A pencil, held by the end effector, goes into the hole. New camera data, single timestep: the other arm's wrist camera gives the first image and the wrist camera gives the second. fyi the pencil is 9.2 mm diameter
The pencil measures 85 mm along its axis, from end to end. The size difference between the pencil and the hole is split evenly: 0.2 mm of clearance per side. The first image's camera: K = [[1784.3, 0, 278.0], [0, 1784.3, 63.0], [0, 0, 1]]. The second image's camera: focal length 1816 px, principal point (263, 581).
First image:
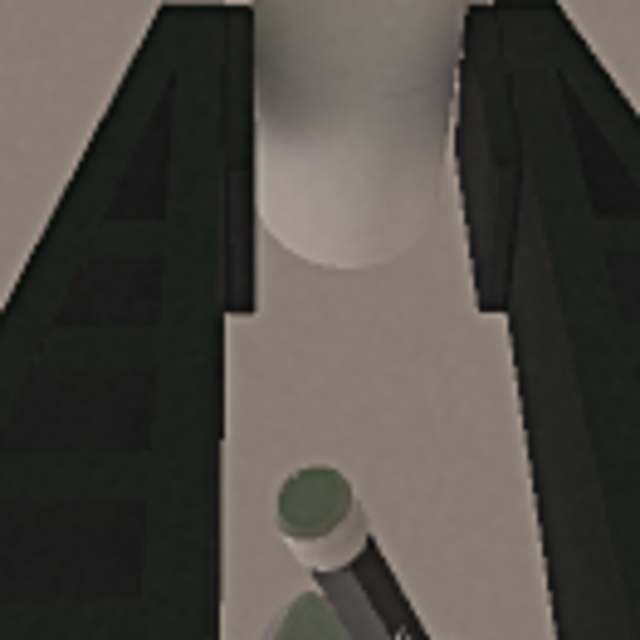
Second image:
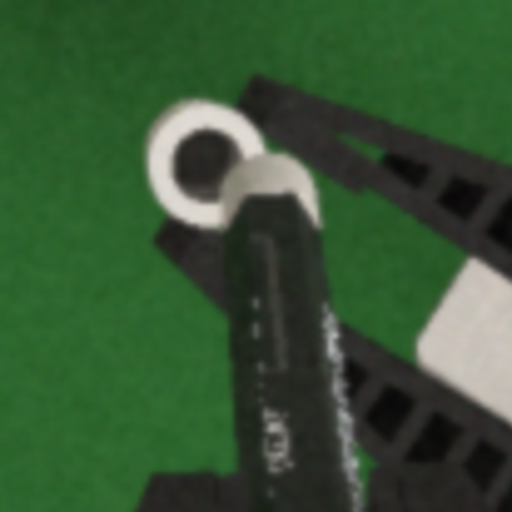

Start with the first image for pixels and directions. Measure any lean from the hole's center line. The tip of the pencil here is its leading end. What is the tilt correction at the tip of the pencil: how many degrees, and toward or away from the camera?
9° toward the camera
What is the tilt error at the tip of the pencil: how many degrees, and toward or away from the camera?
9° away from the camera
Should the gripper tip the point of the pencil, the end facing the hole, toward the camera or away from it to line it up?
Toward the camera
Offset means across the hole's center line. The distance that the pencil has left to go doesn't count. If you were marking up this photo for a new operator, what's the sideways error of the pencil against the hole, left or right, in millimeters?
Left, 1.9 mm
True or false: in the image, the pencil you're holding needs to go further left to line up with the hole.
False
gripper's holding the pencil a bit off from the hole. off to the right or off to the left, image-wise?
to the left
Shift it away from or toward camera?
Away
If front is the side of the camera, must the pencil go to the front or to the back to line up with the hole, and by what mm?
To the back, 2.6 mm.
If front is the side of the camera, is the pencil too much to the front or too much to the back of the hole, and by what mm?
Too much to the front, 2.6 mm.
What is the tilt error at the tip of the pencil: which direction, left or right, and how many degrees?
Left, 20°
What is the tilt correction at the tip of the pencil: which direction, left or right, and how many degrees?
Right, 20°
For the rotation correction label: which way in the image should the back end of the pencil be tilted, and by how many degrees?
Left, 20°
